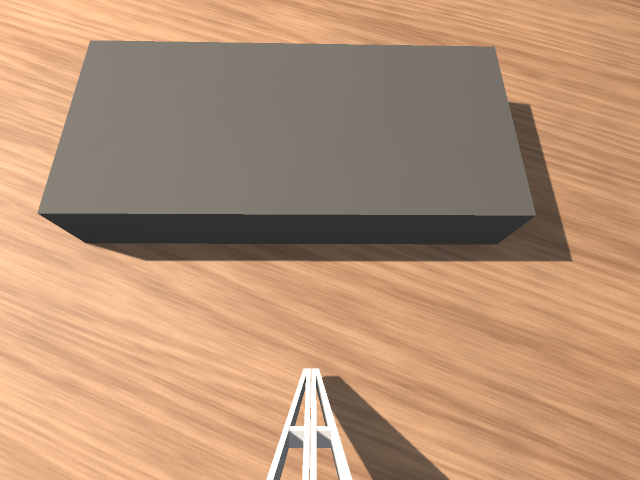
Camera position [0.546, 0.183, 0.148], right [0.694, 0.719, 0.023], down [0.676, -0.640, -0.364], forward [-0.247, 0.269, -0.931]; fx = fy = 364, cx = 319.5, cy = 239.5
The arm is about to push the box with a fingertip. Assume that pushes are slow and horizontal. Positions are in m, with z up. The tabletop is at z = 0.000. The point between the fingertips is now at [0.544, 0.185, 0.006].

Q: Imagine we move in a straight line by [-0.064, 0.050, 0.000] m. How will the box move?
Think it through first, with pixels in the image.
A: The push goes from [311, 374] to [294, 180].
In the image, it goes mostly up.
The center of mass is at [294, 142]. Projected to the push's height, it's at [295, 154].
The push's line passes through the center of mass.
Pushing up, through the center of mass, slides it with almost no turn.
Answer: It slides along with almost no turn.
